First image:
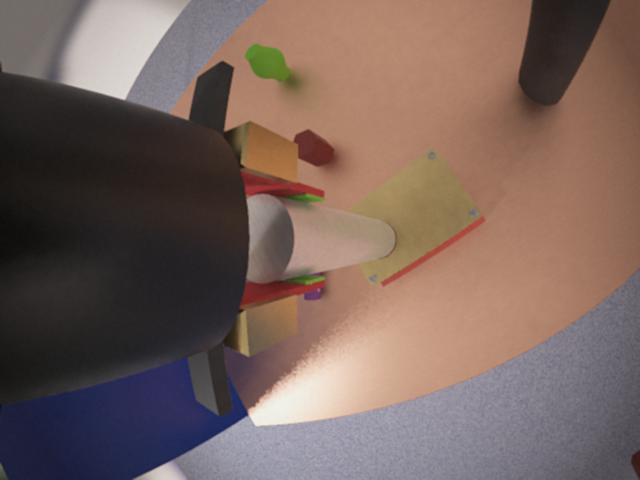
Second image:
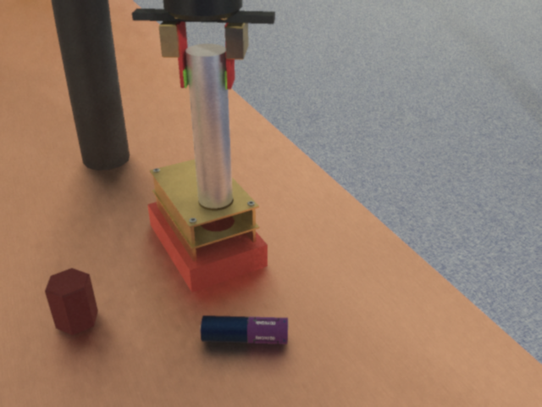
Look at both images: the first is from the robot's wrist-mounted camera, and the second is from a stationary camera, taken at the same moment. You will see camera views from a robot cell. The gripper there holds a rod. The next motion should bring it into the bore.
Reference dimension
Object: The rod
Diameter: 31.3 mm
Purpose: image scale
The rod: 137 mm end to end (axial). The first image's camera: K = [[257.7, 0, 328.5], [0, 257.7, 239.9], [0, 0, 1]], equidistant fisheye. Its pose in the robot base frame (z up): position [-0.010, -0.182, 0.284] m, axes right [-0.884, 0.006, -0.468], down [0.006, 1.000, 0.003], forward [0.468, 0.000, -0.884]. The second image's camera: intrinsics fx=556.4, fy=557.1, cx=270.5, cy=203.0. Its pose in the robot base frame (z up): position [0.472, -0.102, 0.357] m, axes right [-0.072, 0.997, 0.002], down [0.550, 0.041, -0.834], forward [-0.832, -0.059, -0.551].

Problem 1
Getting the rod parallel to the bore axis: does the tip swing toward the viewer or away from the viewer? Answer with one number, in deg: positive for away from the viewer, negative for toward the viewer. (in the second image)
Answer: 0
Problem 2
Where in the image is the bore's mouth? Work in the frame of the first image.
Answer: (377, 239)
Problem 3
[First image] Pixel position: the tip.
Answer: (377, 239)
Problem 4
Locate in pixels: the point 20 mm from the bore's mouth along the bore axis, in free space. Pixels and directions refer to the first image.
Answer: (370, 239)
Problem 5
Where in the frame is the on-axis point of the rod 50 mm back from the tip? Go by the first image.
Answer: (353, 239)
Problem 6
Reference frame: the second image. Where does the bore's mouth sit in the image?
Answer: (215, 200)
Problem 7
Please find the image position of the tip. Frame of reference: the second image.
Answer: (215, 198)
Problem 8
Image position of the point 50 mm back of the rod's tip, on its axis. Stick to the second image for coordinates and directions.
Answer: (212, 149)
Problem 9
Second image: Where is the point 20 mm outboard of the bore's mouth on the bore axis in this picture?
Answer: (214, 181)
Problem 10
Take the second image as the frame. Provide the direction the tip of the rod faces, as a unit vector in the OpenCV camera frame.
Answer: [0.00, 0.84, 0.55]
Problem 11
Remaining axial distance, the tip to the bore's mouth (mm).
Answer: 2.3 mm
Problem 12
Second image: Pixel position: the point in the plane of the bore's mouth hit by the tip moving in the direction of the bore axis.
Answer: (215, 200)
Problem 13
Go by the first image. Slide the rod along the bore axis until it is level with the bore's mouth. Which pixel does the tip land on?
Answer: (377, 239)
